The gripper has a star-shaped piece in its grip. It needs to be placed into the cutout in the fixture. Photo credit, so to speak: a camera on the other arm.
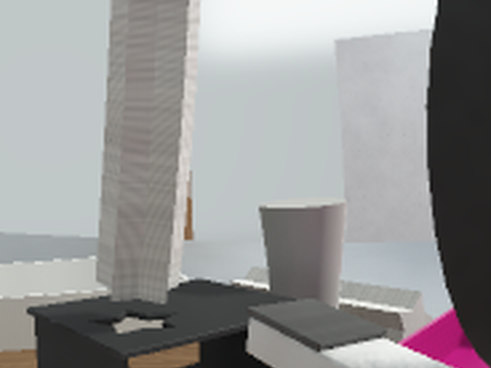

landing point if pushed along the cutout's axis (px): (138, 319)
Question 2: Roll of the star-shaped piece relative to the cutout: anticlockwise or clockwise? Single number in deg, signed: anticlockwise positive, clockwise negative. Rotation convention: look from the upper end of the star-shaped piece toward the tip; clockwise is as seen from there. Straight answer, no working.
-12.1
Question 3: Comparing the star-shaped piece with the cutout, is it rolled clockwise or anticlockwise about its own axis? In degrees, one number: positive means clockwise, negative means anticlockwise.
+12.1
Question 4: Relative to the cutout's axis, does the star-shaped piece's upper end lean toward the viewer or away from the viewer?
toward
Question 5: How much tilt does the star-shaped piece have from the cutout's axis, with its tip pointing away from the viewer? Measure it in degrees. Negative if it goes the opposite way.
+10.8
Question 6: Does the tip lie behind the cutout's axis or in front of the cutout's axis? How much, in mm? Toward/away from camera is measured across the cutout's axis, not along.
Unclear from this view: somewhere between 10 mm in front and 9 mm behind. I'd look again from closer, or from another side.
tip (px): (137, 288)
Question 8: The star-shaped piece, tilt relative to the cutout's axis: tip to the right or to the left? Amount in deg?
6.5° left
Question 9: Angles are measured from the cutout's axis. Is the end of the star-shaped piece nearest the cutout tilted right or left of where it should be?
left
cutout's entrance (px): (136, 321)
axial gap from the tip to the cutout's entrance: 13 mm
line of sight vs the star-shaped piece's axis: 67.1°
